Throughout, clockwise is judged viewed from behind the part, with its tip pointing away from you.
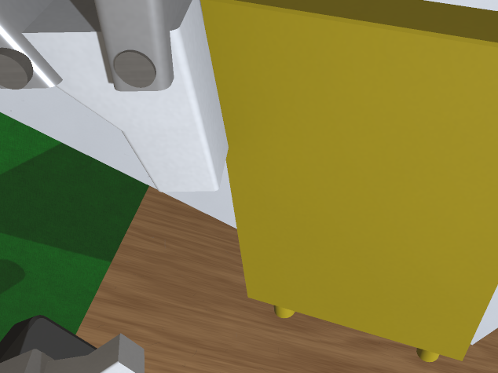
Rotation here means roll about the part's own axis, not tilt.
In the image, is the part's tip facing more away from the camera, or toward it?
Away
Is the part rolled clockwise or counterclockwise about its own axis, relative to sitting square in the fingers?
Clockwise
